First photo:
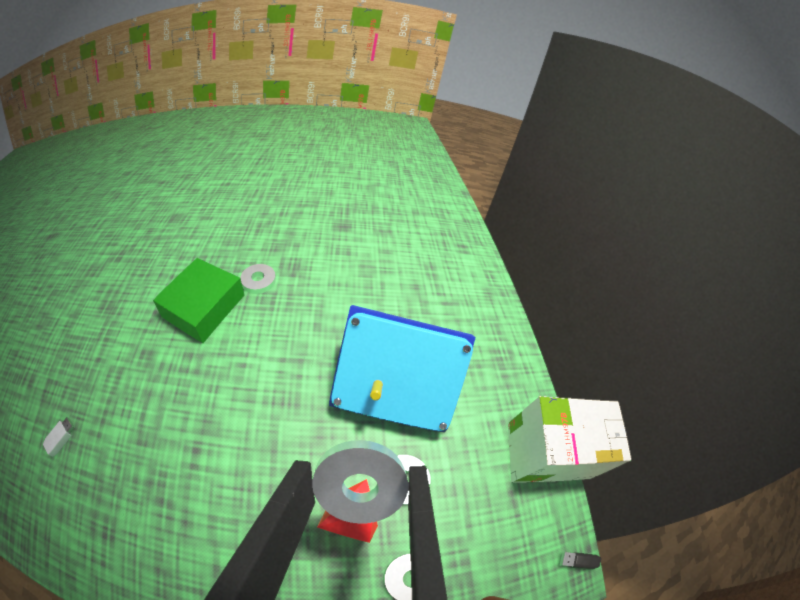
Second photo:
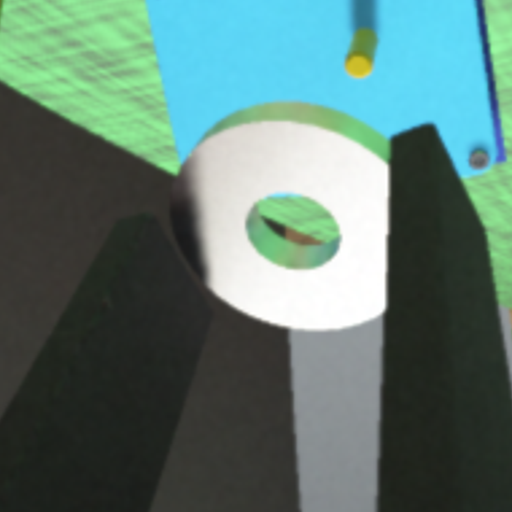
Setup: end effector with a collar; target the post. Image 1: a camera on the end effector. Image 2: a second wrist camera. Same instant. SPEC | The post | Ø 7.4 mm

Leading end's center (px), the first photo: (360, 479)
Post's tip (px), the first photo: (375, 396)
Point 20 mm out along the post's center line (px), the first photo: (373, 407)
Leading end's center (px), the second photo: (302, 208)
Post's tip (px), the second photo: (358, 66)
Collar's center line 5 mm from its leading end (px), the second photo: (296, 224)
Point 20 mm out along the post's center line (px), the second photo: (351, 92)
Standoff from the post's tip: 88 mm
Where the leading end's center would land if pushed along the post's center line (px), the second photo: (351, 49)
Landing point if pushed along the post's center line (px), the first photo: (375, 402)

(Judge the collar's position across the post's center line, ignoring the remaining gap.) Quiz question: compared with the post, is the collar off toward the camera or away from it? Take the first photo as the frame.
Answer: Away from it

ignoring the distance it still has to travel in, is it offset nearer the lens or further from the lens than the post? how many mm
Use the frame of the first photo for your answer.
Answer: further from the lens, 5 mm

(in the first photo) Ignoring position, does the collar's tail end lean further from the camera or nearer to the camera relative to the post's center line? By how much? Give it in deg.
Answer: Nearer, 4 deg

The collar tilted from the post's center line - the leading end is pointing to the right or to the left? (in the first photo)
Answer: Left

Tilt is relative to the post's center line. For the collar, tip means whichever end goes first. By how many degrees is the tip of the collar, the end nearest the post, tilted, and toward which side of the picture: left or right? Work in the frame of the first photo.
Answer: 5° to the left

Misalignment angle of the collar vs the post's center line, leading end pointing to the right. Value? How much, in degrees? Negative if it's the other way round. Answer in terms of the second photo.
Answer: 3

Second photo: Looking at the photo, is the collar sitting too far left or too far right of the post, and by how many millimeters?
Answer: Too far left, 3 mm

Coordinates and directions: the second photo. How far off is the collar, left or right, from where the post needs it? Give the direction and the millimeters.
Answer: 3 mm left
